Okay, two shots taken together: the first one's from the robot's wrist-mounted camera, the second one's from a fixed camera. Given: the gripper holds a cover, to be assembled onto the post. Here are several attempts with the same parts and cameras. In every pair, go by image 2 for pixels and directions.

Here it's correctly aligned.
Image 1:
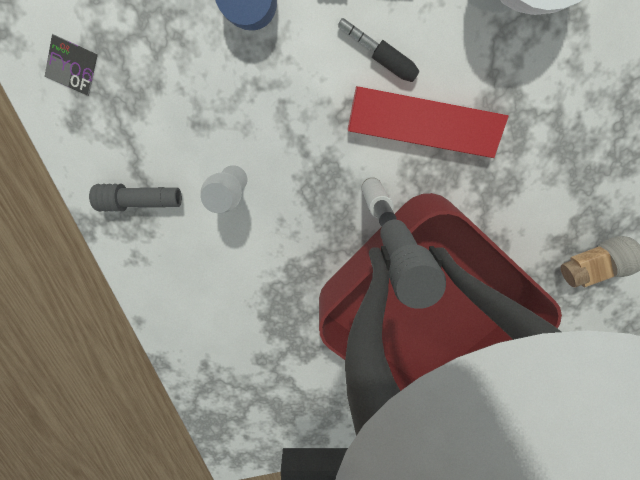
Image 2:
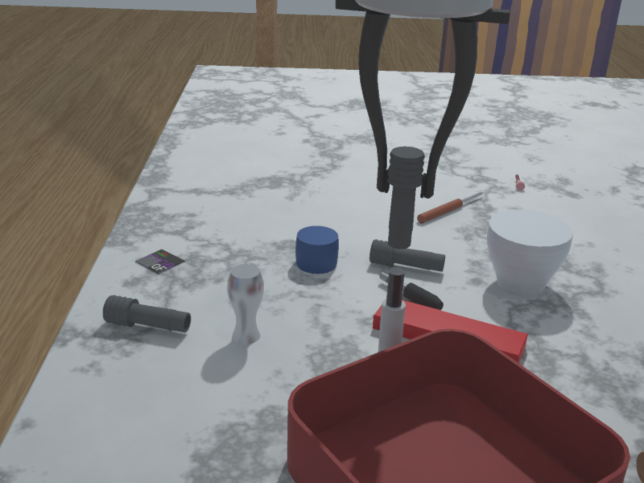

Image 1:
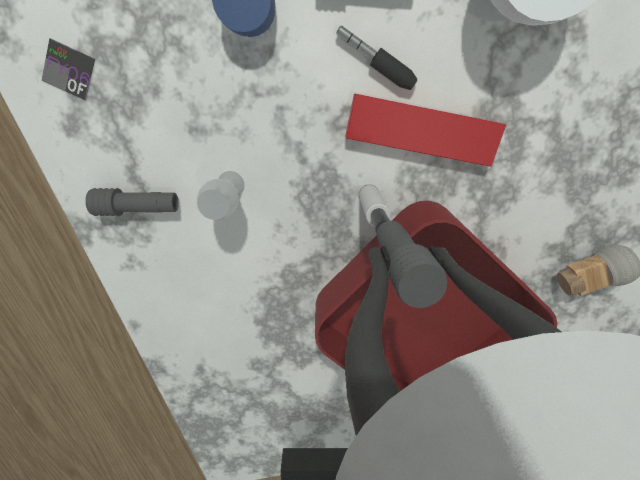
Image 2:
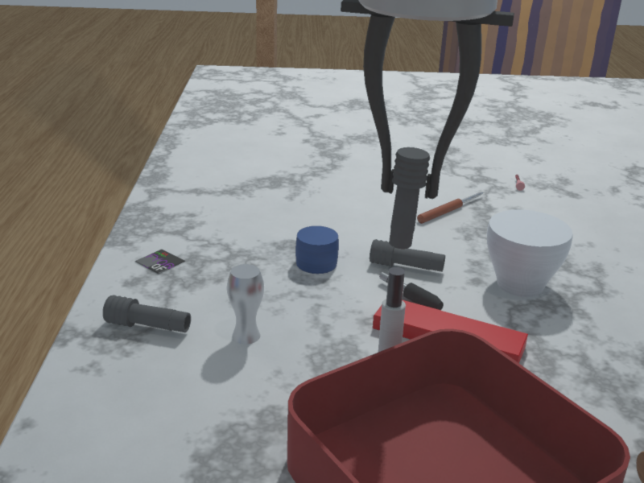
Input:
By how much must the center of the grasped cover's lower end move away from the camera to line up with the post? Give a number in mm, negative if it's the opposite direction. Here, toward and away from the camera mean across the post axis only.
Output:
-4.2
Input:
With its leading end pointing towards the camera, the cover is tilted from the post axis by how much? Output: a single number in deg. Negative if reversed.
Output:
0.7
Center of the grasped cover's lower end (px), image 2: (400, 243)
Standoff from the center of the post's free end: 17.9 mm
